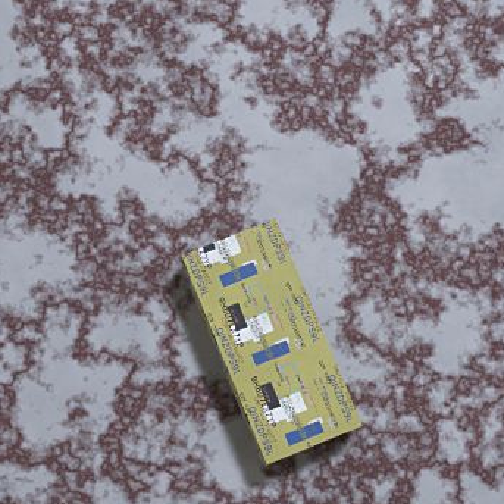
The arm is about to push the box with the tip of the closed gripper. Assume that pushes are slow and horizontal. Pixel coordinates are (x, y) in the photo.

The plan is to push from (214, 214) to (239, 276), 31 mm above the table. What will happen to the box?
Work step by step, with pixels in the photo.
In the photo, it goes mostly down.
The center of mass is at (269, 343).
The push's line passes through the center of mass.
Pushing down, through the center of mass, slides it with almost no turn.
Answer: It slides along with almost no turn.
